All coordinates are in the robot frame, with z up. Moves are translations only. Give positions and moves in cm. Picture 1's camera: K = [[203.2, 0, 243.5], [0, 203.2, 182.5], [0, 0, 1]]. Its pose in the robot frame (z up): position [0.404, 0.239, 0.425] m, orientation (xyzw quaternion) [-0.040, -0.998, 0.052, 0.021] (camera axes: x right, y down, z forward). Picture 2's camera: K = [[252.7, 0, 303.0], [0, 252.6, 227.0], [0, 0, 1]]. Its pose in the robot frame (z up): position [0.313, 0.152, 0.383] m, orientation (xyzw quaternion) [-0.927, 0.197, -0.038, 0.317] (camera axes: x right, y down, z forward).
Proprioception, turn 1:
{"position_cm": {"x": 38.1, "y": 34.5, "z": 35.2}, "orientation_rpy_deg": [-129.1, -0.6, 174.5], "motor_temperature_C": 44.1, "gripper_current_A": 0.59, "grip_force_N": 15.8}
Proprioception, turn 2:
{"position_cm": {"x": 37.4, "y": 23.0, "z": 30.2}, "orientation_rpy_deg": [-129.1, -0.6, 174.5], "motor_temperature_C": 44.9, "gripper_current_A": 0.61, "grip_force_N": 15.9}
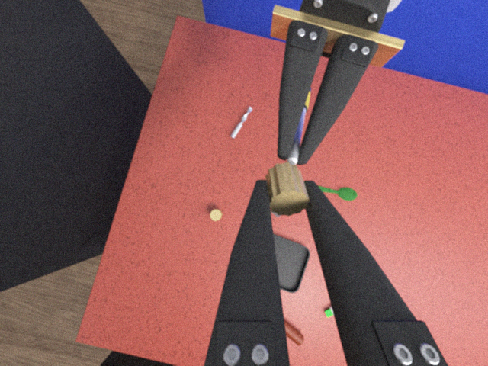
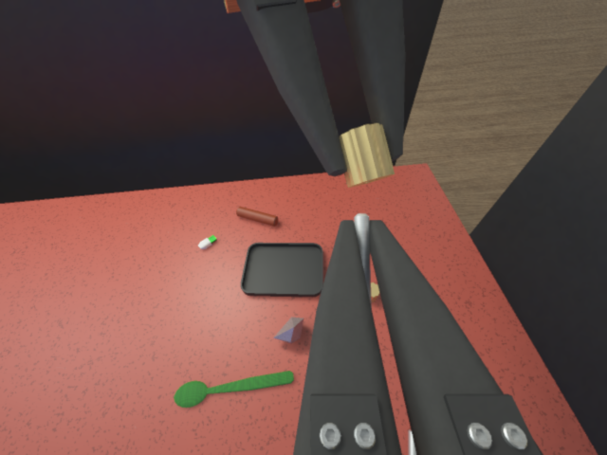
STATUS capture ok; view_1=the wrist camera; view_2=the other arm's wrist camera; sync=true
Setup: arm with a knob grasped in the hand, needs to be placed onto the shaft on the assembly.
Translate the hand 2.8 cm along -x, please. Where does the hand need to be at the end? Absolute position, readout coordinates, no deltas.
{"x": 34.6, "y": 23.0, "z": 30.2}
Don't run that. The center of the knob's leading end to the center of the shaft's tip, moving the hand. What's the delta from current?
{"x": -0.9, "y": -1.0, "z": -0.9}
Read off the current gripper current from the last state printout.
0.61 A
